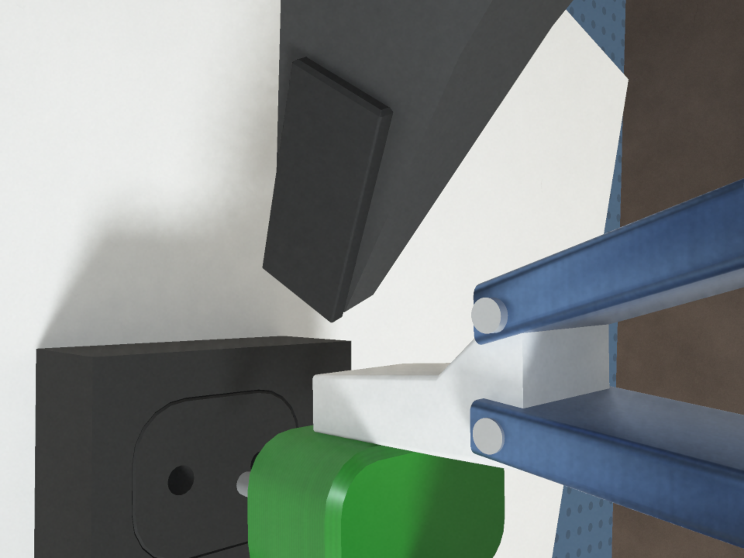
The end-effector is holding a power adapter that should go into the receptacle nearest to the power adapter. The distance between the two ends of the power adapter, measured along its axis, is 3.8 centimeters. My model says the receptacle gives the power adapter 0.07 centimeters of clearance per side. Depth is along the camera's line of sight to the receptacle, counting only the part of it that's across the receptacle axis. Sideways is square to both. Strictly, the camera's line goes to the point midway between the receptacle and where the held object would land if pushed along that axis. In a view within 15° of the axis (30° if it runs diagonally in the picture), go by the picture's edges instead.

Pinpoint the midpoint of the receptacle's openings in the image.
(223, 471)
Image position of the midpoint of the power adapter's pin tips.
(286, 473)
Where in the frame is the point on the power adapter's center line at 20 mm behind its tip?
(355, 494)
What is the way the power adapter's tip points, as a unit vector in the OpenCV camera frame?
[-0.68, 0.00, 0.73]
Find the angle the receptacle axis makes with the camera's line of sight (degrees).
35.9°
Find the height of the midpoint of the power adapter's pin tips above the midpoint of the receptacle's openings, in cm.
1.32 cm
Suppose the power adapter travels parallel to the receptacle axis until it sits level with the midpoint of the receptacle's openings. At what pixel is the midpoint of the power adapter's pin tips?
(247, 462)
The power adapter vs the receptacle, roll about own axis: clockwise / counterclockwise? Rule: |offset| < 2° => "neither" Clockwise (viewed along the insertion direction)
neither
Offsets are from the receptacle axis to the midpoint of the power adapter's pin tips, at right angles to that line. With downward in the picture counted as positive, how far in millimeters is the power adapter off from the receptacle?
-3.1 mm
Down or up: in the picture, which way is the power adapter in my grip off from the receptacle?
up
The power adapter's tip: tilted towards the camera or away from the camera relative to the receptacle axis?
away
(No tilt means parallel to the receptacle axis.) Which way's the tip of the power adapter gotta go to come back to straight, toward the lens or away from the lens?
Toward
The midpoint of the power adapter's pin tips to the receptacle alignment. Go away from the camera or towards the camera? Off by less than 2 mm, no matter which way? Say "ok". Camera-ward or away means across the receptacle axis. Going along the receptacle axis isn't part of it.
towards
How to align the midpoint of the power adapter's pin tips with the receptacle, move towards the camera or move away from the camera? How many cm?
towards, 0.50 cm
